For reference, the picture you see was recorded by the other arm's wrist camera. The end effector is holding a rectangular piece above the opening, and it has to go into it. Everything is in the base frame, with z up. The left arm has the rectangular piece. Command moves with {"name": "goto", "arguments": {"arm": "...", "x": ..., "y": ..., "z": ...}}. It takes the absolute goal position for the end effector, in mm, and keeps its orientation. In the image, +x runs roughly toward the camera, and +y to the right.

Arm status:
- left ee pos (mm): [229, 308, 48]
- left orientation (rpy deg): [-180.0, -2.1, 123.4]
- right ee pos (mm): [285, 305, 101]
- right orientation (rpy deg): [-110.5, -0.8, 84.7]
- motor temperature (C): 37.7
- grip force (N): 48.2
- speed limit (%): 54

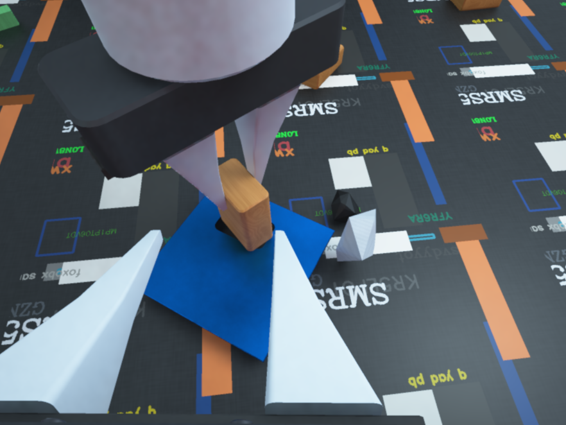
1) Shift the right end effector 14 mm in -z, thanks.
{"name": "goto", "arguments": {"arm": "right", "x": 285, "y": 305, "z": 87}}
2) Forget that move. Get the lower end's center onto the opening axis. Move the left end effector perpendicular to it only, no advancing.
{"name": "goto", "arguments": {"arm": "left", "x": 228, "y": 307, "z": 48}}
